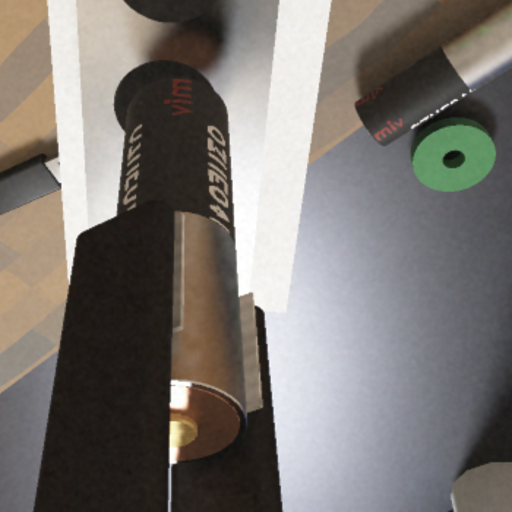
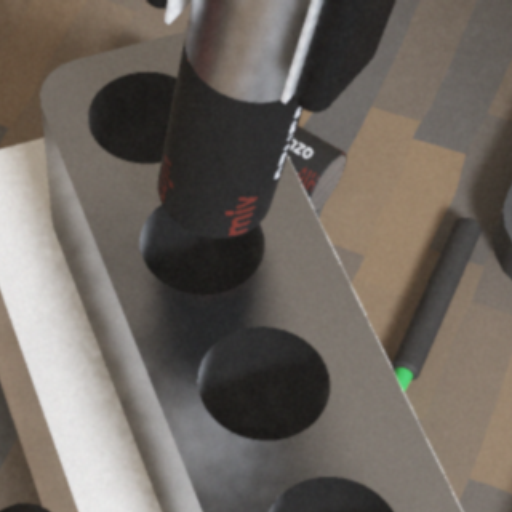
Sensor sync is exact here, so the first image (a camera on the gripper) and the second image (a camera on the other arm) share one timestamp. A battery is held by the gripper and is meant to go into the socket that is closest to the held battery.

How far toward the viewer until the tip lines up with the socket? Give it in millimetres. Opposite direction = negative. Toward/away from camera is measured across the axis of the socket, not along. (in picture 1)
-3.8
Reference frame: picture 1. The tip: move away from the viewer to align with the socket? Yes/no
Yes
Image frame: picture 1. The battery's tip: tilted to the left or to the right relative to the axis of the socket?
Left
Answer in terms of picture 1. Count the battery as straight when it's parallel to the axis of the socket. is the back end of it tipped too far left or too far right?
right
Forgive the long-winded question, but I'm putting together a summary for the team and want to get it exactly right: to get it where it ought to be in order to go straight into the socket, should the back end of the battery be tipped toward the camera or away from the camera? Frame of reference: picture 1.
Toward
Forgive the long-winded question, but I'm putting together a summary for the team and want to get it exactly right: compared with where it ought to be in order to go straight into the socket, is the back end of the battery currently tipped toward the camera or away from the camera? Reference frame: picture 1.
Away
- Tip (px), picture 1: (177, 118)
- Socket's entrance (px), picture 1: (166, 107)
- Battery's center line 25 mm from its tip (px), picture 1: (175, 201)
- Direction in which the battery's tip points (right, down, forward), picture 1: [0.01, -0.64, 0.77]
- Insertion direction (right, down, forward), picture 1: [0.07, -0.56, 0.83]
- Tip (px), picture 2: (215, 189)
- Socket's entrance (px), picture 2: (202, 242)
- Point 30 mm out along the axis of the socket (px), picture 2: (210, 133)
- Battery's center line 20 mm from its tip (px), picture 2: (232, 120)
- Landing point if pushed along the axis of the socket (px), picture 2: (212, 223)
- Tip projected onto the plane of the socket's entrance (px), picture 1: (181, 94)
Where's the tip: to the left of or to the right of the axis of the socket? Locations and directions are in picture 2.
Right
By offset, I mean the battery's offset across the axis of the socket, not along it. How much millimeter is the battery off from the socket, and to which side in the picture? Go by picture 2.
1.6 mm to the right
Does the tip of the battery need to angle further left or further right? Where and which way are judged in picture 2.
Further right
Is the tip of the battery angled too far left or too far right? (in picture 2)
Too far left
